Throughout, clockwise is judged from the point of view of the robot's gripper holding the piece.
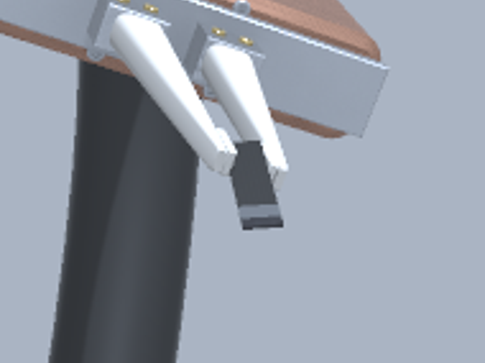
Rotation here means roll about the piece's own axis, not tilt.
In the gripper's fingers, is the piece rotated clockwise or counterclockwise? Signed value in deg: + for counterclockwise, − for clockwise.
-24
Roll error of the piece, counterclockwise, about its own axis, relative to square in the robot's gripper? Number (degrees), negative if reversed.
-24
